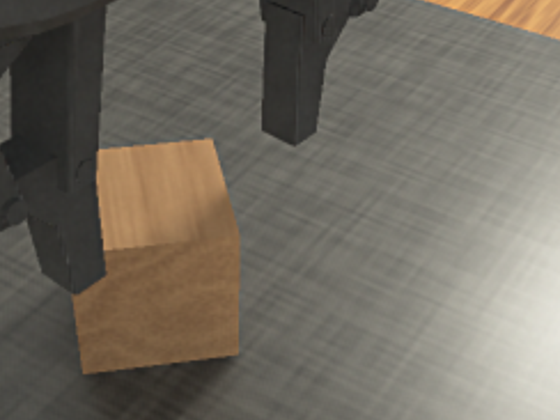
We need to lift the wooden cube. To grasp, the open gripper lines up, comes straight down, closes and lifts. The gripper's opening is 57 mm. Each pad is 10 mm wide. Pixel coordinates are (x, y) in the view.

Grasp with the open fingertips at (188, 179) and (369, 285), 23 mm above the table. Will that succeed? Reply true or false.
false
